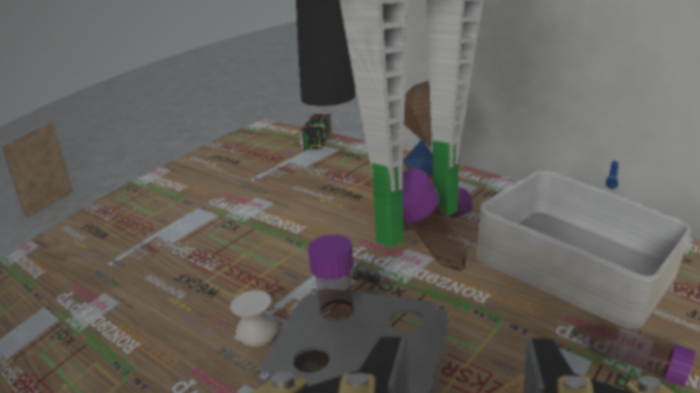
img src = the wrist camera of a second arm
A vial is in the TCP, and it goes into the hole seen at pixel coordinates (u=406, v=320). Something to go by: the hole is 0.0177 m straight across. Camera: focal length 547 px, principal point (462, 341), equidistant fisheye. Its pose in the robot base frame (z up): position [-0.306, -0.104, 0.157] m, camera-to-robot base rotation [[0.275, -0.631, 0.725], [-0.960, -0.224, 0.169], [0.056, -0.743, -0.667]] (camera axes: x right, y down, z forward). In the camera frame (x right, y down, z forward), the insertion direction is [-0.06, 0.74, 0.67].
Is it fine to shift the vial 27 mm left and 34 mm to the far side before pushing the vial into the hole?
Not yet. That move goes the wrong way. Tilt the vial's top 23.6° right and 22.3° to the far side, pivoting on its bottom. Move the vial 27 mm left and 34 mm to the near side. Then slide it straight in.
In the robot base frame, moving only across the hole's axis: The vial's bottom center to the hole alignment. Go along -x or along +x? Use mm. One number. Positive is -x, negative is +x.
40
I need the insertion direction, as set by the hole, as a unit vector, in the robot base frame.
[0.00, 0.00, -1.00]
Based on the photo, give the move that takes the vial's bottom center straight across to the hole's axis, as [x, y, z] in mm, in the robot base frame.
[-40.4, 16.2, 0.0]
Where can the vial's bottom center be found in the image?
(461, 267)
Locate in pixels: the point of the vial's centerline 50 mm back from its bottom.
(424, 213)
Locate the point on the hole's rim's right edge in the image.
(424, 320)
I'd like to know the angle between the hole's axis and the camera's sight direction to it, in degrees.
50.2°
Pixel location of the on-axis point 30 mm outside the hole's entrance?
(406, 270)
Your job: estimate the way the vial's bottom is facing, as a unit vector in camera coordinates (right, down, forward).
[0.35, 0.41, 0.85]
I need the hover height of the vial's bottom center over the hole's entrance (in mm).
9 mm
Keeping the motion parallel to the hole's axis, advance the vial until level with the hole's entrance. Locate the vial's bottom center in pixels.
(460, 282)
